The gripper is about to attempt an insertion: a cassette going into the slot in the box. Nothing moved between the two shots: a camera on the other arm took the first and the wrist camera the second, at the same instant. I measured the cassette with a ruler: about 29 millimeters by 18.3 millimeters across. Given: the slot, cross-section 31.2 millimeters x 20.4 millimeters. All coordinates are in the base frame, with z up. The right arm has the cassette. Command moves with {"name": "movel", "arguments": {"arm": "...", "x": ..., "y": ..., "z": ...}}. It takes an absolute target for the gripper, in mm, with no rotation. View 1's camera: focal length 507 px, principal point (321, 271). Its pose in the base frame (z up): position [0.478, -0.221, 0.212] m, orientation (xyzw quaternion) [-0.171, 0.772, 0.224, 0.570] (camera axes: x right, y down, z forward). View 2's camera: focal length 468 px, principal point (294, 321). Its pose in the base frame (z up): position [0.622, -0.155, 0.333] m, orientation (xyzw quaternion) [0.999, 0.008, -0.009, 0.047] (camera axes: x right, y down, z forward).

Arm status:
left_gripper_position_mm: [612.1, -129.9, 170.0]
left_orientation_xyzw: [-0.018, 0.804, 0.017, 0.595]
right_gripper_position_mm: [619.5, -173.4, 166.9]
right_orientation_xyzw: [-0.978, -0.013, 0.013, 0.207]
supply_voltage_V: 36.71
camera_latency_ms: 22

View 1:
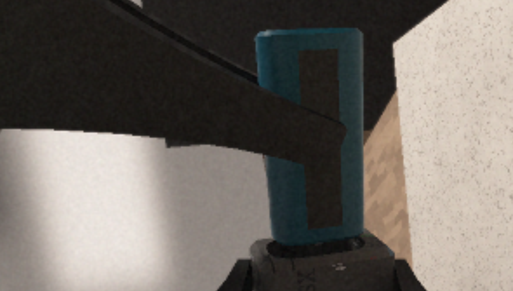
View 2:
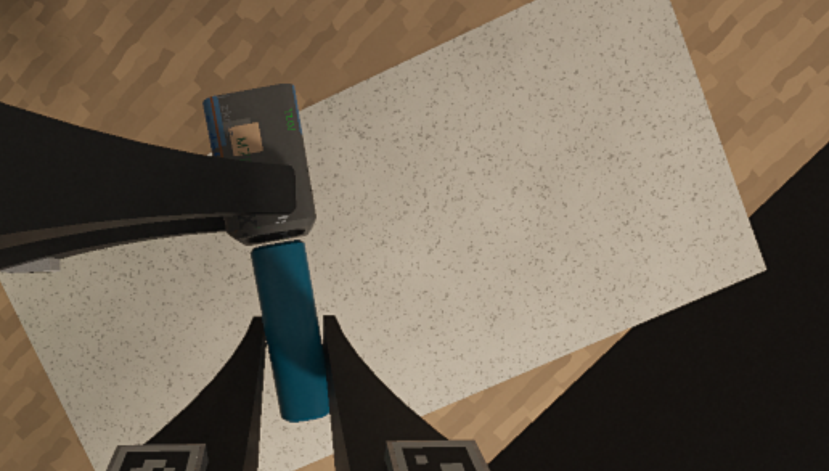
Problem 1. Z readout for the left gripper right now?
170.0 mm

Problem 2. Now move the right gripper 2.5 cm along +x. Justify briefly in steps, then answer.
Now at [619.5, -173.4, 166.9]
Move by [25.0, 0.0, 0.0]
x: 619.5 + 25.0 = 644.5
y: -173.4 + 0.0 = -173.4
z: 166.9 + 0.0 = 166.9
Answer: {"name": "movel", "arguments": {"arm": "right", "x": 644.5, "y": -173.4, "z": 166.9}}

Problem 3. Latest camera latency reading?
22 ms
